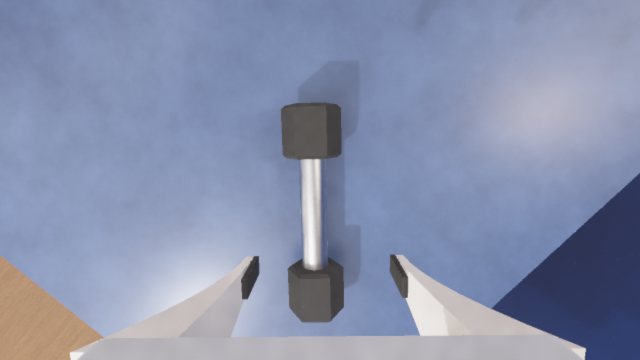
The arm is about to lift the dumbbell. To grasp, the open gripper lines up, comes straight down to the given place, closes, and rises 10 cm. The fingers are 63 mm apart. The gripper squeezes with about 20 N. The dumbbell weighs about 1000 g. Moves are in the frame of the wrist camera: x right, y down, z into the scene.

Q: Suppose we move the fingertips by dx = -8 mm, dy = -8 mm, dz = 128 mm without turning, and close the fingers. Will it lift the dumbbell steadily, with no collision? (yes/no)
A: no
